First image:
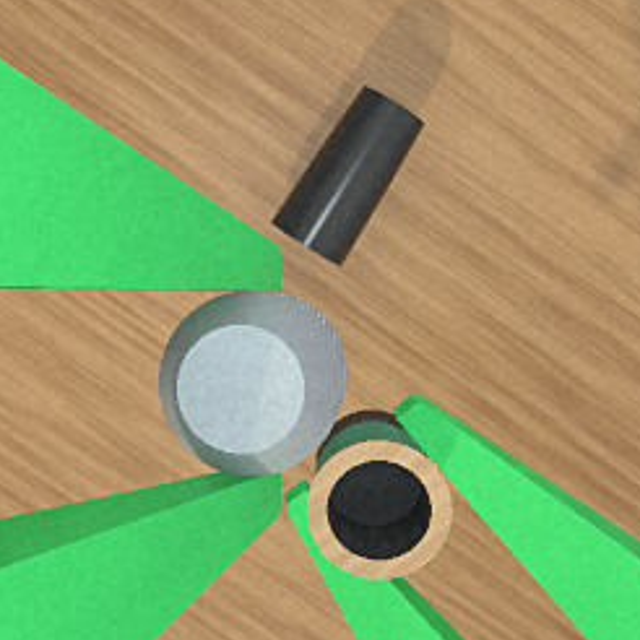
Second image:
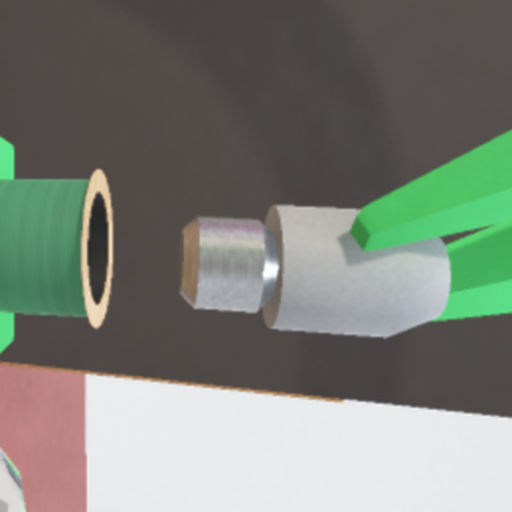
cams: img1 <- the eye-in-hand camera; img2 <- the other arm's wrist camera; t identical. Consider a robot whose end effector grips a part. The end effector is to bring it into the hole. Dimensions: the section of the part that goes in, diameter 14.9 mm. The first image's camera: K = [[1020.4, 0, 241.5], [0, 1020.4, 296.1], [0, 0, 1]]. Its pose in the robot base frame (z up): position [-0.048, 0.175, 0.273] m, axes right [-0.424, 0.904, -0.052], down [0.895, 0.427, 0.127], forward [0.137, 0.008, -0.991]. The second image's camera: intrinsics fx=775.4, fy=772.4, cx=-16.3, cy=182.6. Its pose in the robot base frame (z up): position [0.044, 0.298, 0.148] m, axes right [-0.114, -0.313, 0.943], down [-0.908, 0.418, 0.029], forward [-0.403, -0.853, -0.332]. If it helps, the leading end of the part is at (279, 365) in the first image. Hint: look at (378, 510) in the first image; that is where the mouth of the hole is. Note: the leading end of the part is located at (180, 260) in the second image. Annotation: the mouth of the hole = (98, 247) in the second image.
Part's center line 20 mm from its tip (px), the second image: (310, 268)
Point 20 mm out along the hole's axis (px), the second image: (256, 252)
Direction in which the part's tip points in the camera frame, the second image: [-0.98, -0.05, 0.18]
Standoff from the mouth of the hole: 8 mm
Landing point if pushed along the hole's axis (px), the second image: (129, 259)
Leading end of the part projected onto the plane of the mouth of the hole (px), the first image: (281, 353)
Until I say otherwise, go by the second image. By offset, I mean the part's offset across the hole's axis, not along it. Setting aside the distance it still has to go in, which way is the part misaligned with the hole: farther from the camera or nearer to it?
Farther
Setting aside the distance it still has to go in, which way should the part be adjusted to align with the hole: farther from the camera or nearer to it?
Nearer
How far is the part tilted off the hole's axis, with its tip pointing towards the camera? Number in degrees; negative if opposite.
9.2
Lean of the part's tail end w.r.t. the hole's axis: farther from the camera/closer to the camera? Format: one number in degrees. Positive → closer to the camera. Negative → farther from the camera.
-9.2
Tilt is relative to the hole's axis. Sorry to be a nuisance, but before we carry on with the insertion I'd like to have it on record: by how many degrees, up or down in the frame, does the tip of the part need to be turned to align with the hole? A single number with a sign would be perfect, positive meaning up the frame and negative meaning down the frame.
-1.8°
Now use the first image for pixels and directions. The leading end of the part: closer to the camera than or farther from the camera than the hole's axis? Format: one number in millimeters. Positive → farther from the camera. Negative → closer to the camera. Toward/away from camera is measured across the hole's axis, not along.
-24
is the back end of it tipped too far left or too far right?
left
